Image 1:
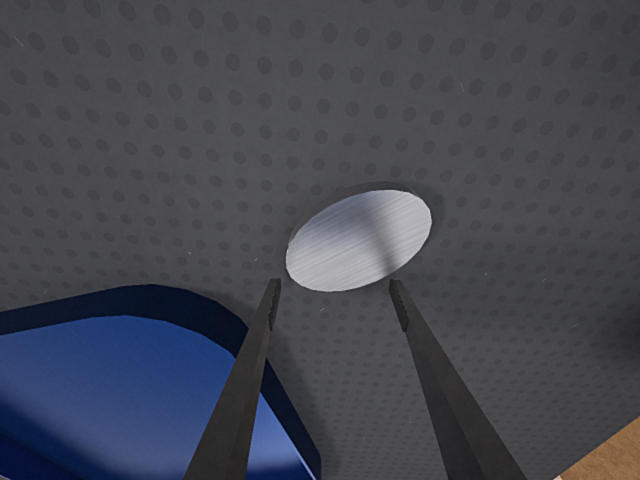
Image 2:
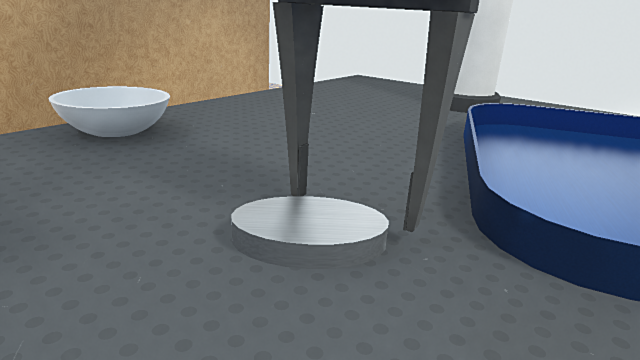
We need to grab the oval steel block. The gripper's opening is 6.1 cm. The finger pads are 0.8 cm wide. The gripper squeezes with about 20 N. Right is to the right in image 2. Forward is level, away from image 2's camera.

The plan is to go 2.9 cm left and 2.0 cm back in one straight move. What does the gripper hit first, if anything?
The oval steel block
